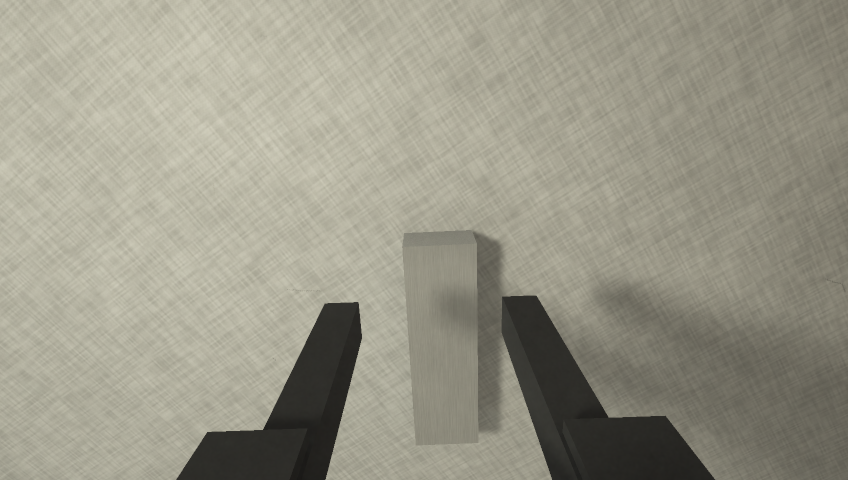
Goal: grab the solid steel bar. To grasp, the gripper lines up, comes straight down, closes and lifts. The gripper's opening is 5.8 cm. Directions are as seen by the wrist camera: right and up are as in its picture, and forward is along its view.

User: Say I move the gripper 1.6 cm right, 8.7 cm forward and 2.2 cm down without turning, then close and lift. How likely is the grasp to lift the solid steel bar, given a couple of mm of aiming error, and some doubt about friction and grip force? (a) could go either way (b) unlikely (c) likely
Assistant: a

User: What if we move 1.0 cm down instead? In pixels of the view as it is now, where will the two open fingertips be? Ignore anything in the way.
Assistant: (360, 342) and (501, 336)

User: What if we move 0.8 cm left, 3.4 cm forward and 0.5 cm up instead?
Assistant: (355, 294) and (472, 289)

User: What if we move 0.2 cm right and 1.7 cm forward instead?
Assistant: (371, 311) and (499, 306)

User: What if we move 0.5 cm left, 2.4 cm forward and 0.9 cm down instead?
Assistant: (357, 327) and (480, 323)

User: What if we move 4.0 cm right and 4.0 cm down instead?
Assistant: (458, 414) and (598, 409)

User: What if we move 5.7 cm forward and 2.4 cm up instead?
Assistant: (376, 256) and (481, 252)

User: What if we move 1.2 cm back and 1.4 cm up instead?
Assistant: (355, 289) and (507, 283)

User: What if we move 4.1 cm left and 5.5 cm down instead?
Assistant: (261, 451) and (402, 446)
